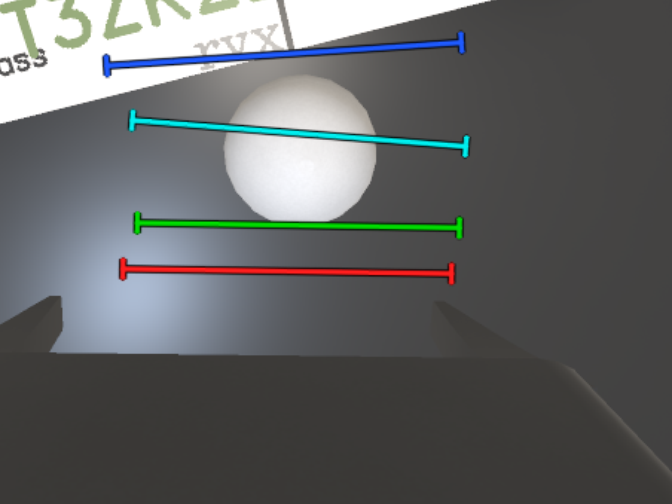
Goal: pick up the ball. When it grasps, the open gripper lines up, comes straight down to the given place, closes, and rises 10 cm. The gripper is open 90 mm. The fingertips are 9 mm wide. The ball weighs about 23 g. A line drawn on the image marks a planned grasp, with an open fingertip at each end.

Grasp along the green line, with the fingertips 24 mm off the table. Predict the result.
A finger catches its edge, and pushes it aside.
